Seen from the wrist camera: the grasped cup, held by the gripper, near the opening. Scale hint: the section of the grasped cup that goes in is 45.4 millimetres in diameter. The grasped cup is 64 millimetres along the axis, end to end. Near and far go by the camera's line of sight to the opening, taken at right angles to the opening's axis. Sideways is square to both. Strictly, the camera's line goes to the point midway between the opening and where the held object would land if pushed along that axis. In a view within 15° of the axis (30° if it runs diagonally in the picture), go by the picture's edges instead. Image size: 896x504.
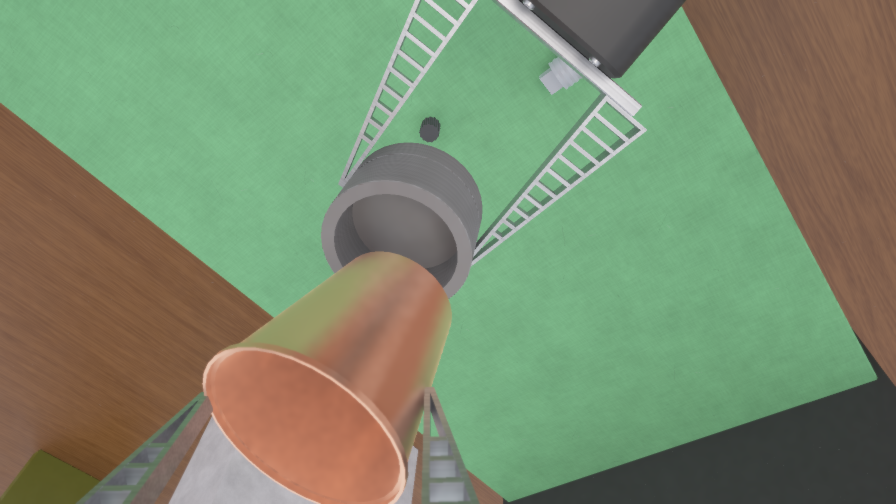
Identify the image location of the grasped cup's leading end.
(395, 302)
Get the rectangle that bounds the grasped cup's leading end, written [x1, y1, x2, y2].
[343, 251, 451, 348]
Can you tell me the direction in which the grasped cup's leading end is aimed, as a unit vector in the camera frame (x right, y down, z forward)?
[0.36, -0.51, 0.78]
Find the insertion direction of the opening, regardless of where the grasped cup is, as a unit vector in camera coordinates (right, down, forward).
[0.17, -0.53, 0.83]
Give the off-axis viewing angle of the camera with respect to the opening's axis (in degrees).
36.5°
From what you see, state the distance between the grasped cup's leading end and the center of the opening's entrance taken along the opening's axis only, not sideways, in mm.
33.8 mm
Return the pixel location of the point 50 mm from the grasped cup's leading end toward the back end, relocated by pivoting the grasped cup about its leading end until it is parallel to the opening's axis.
(355, 405)
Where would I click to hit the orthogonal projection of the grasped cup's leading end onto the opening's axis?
(373, 298)
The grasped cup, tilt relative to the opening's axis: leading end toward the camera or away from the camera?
Toward
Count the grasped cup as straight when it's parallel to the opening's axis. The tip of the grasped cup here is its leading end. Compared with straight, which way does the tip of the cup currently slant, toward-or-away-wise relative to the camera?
Toward the camera
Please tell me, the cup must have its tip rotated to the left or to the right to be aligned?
To the left.
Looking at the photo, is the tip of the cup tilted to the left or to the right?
To the right.
